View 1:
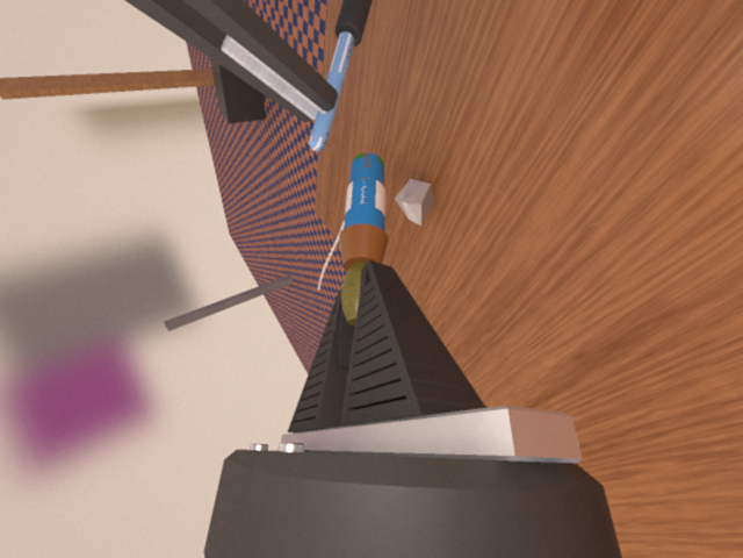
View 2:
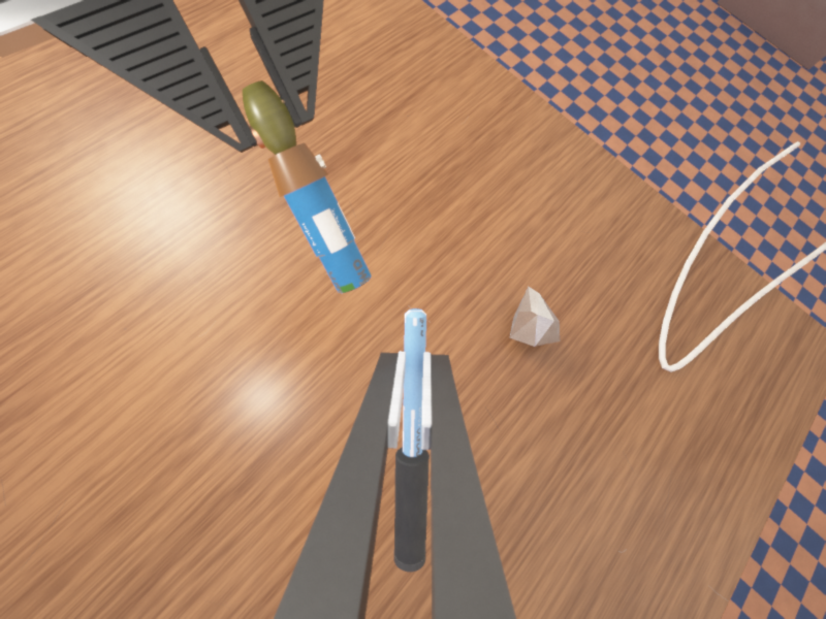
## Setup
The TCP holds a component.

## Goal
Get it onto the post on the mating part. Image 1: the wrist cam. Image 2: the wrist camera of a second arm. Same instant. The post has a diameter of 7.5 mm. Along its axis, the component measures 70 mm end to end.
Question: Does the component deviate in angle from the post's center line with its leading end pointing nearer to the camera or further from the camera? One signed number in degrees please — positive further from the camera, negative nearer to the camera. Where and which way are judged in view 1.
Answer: 25
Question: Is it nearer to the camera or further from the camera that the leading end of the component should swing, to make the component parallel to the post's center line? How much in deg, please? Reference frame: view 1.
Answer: Nearer, 25°
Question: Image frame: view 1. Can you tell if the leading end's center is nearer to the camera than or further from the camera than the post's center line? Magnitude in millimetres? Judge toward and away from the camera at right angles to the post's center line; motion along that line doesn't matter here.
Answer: Nearer, 12.8 mm
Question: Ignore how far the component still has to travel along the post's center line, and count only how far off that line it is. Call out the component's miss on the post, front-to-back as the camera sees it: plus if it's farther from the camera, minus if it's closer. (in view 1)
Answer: -12.8 mm
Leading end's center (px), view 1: [367, 165]
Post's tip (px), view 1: [316, 149]
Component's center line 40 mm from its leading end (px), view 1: [363, 243]
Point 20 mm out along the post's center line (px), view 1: [304, 190]
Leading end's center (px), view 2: [354, 283]
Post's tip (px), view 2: [415, 310]
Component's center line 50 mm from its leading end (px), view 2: [286, 150]
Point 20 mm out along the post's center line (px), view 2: [417, 251]
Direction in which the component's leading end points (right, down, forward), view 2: [0.39, 0.84, 0.37]
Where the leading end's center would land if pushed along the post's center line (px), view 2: [355, 297]
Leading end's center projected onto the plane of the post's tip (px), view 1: [370, 153]
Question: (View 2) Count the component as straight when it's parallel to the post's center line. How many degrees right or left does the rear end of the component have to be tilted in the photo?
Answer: 25° right.
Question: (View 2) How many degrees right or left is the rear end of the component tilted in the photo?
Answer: 25° left.
